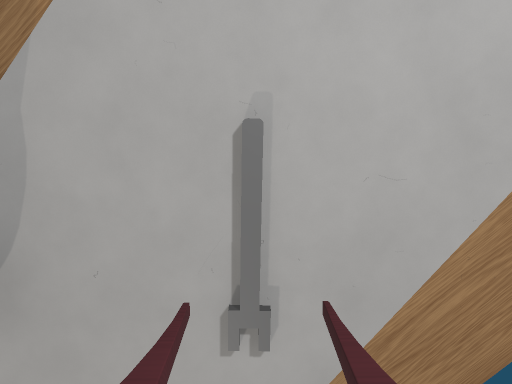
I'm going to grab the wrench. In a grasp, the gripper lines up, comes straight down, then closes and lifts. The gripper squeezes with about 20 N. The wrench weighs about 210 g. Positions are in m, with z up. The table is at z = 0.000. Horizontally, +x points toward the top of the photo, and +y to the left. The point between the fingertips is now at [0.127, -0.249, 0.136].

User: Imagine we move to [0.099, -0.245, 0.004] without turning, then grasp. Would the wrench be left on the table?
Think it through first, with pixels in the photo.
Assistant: Open fingertips: [216, 255] and [282, 254]
Their height above the table: 0.004 m
Way in: clear.
The fingers overlap it by 0.005 m from their tips.
Width at the pads: 0.014 m
Once gripped, the pads press on it head-on.
Weight: about 210 g
Center of mass: [250, 250], 0.004 m horizontally from the middle of where it's gripped
The pads can hold that.
Answer: No
